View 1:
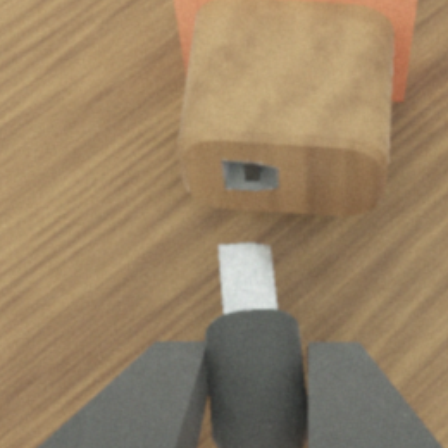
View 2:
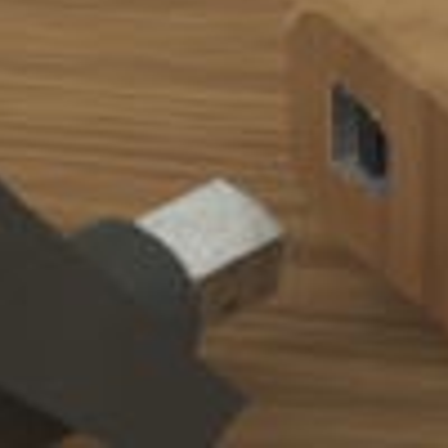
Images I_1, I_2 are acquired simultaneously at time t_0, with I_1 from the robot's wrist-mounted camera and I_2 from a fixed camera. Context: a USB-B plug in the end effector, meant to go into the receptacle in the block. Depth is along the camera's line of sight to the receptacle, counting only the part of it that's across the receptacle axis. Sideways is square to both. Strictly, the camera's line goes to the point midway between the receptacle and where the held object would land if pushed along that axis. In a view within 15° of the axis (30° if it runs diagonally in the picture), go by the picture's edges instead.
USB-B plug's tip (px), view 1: [245, 256]
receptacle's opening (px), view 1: [250, 176]
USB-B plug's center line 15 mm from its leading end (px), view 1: [253, 348]
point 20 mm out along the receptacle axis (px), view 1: [237, 302]
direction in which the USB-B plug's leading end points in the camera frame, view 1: [-0.12, -0.82, 0.56]
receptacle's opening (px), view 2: [359, 144]
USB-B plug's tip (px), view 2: [249, 241]
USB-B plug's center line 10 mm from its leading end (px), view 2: [161, 286]
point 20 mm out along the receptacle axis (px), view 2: [155, 236]
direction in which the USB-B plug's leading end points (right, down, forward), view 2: [0.69, -0.23, 0.69]
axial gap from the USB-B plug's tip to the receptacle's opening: 10.9 mm
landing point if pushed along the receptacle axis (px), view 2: [359, 191]
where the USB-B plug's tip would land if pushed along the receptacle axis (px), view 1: [252, 190]
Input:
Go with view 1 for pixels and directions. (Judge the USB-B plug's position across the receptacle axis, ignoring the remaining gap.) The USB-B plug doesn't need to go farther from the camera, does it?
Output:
No, it doesn't.
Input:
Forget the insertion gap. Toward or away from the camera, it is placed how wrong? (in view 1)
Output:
Too far away from the camera
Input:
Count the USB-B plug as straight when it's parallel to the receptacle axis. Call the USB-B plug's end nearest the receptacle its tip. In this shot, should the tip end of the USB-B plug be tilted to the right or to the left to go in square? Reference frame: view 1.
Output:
It should be tilted to the right.
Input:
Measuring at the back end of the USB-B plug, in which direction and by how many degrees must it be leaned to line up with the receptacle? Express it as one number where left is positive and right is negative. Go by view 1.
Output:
+10°
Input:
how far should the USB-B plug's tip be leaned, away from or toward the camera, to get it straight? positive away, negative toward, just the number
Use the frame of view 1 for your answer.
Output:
-8°
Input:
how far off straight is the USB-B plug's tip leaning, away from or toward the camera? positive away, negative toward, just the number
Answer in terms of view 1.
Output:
+8°
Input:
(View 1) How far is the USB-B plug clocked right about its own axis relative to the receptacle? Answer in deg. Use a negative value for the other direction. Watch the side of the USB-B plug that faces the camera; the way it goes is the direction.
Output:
+1
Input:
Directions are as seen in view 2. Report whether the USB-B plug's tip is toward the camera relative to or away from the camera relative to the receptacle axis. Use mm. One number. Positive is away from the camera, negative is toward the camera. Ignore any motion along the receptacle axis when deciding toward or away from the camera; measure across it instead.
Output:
+3.1
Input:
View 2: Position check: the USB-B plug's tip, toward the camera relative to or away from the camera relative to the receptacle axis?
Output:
away
